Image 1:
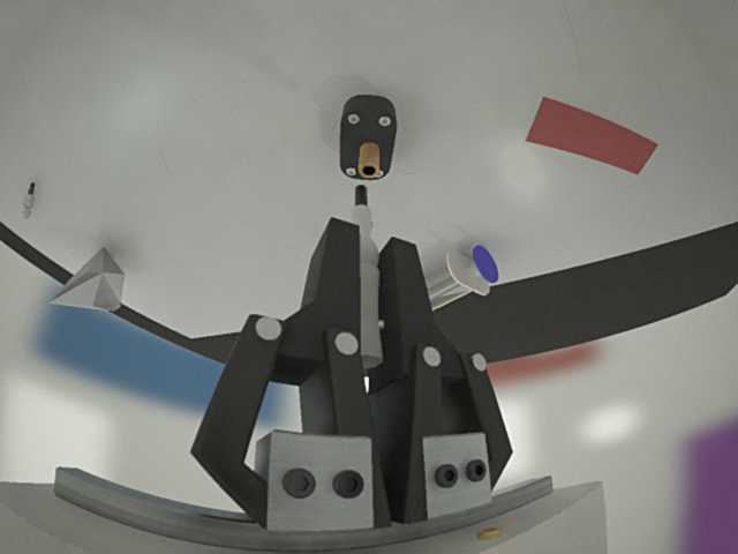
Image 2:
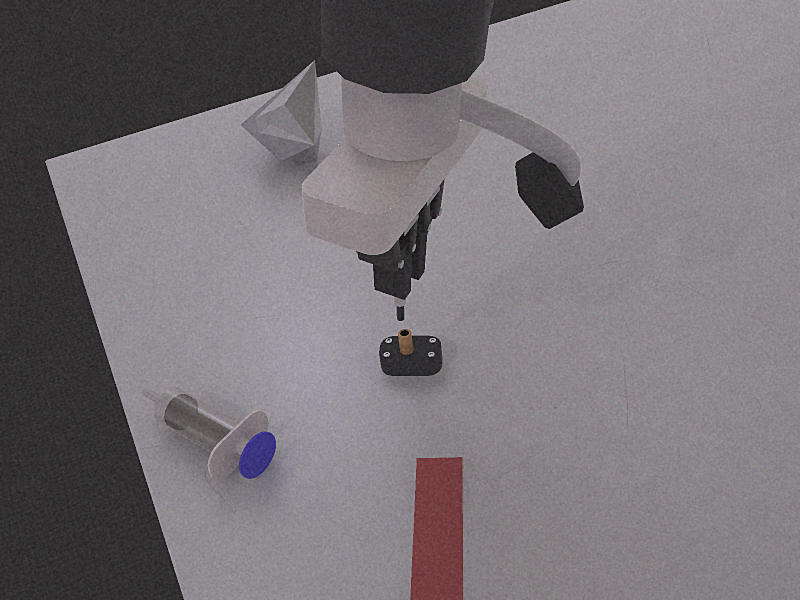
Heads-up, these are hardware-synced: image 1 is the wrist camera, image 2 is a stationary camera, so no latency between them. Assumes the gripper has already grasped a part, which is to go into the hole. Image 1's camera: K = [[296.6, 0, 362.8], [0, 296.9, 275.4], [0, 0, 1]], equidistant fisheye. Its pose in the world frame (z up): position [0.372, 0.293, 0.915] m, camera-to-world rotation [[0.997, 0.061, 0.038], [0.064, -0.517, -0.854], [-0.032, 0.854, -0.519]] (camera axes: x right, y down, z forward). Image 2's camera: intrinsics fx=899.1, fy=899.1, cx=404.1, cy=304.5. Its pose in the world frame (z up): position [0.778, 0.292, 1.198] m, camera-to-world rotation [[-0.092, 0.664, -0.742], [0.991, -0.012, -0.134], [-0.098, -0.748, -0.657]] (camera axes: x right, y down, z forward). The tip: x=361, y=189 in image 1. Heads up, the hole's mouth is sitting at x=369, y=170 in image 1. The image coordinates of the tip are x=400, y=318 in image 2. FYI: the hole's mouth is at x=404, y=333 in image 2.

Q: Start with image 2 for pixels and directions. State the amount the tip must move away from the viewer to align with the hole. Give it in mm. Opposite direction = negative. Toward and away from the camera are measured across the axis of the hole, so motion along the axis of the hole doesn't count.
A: -3.0
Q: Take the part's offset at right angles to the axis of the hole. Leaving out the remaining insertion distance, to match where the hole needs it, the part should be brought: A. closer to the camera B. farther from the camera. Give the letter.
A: A
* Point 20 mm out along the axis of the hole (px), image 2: x=401, y=309
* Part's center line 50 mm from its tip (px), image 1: x=361, y=303
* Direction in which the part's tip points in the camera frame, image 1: [-0.01, -0.82, 0.58]
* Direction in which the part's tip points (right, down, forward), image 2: [0.03, 0.72, 0.69]
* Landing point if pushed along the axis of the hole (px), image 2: x=402, y=330
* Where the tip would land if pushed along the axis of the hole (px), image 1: x=361, y=173
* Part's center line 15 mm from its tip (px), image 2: x=399, y=300
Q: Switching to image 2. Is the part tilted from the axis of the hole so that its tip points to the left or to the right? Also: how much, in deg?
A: Left, 4 degrees
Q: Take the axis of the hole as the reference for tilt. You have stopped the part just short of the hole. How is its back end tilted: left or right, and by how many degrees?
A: Right, 4°
